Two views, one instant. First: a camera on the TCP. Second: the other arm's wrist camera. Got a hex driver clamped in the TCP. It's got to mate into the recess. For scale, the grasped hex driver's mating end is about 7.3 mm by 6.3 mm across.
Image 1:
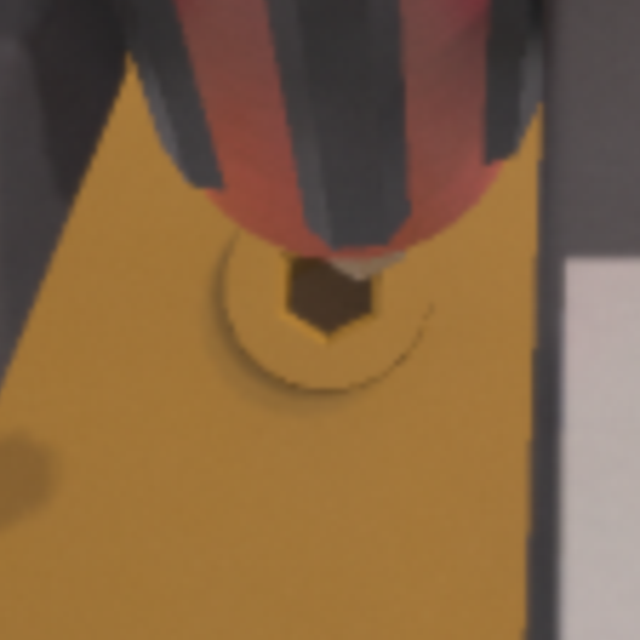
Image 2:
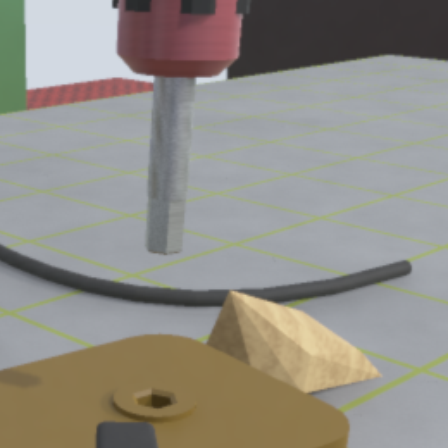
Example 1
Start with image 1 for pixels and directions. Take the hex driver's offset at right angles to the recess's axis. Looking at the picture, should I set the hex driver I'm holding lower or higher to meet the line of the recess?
higher

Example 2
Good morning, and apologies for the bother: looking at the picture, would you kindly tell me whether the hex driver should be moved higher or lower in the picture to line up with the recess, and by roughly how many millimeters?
Higher, by 2.4 mm

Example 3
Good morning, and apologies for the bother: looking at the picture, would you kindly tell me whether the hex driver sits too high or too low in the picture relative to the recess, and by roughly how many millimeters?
Too low, by 2.4 mm

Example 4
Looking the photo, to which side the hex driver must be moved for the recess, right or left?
Left

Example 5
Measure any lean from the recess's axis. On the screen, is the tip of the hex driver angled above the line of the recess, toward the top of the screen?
No

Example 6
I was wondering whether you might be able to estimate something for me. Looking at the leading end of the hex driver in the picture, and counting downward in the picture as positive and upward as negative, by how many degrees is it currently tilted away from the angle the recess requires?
+2°

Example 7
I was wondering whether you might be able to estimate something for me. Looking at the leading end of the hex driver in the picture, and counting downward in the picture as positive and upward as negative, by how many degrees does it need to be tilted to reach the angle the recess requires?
-2°
